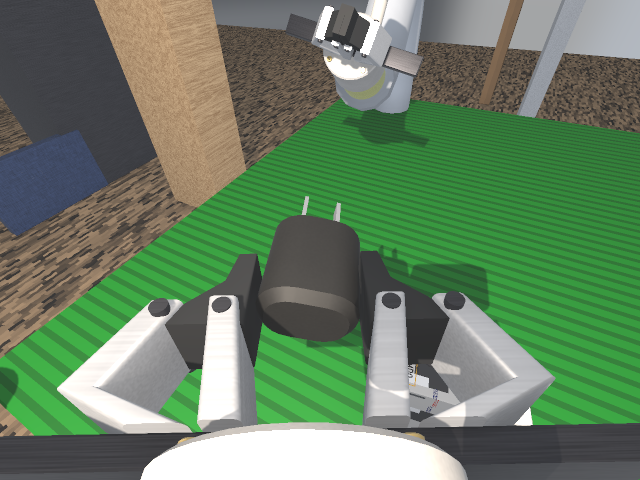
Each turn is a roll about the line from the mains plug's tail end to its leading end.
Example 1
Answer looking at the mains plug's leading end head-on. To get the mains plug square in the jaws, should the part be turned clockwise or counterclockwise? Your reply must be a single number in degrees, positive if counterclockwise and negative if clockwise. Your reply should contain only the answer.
-12

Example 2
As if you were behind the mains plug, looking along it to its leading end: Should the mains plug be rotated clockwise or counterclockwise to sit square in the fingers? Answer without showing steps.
counterclockwise
